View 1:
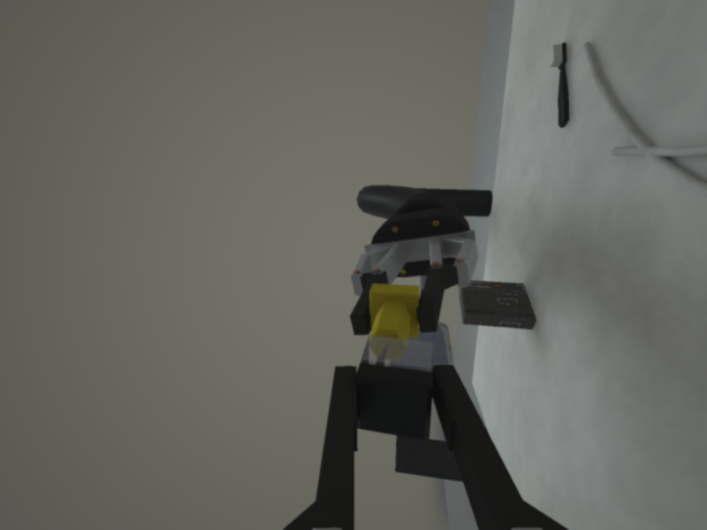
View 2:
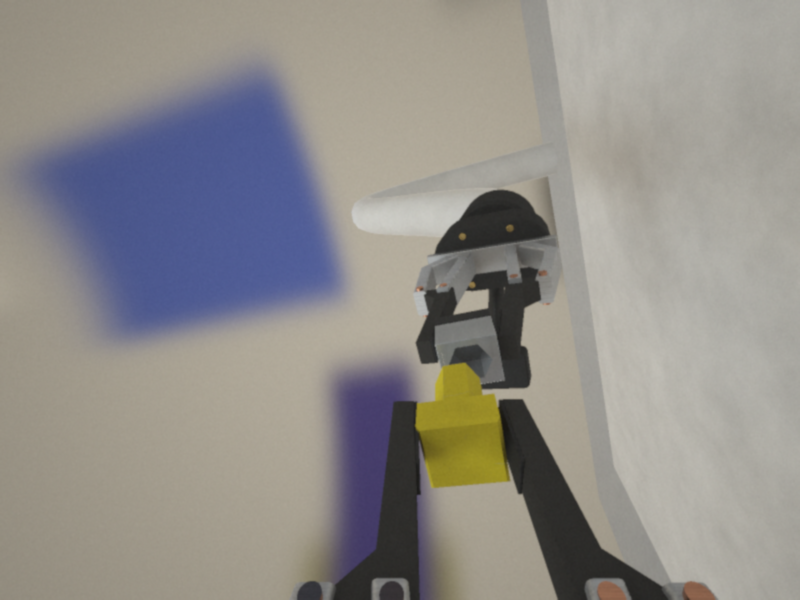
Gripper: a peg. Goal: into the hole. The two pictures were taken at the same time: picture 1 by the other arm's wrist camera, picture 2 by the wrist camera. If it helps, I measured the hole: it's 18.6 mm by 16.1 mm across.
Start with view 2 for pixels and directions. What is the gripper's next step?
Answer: Shift the peg 6.1 mm right and 1.5 mm closer to the camera. Then guide it straight in.
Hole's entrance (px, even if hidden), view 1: [399, 362]
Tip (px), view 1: [387, 346]
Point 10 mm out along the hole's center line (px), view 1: [401, 348]
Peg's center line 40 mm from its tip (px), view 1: [395, 305]
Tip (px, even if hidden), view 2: [457, 379]
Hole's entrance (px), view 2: [470, 362]
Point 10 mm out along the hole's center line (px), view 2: [472, 376]
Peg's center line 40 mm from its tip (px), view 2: [464, 455]
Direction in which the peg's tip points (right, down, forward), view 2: [0.10, -0.36, 0.93]
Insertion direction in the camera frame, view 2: [0.10, -0.36, 0.93]
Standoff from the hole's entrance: 8.8 mm
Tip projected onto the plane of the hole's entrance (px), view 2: [455, 367]
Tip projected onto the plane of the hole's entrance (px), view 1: [384, 358]
